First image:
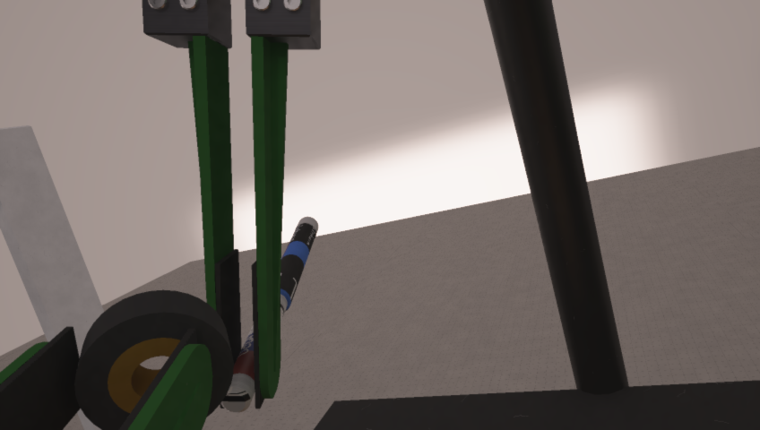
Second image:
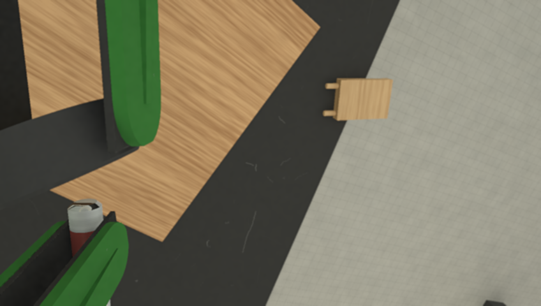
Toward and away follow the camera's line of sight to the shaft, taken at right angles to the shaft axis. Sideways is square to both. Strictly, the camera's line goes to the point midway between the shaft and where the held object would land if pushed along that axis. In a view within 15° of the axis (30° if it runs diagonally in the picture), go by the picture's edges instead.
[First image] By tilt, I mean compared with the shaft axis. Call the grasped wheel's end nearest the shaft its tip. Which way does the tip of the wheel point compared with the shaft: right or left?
Left
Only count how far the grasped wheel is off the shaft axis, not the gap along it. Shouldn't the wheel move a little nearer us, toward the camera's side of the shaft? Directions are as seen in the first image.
No
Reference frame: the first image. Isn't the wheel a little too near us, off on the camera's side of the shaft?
Yes
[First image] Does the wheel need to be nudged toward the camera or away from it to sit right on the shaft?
Away from it
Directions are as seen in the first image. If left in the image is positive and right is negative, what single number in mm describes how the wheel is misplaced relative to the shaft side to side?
+23.5 mm
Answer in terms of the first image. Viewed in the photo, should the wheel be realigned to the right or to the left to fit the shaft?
Right
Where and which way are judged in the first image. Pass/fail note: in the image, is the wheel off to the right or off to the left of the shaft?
Off to the left
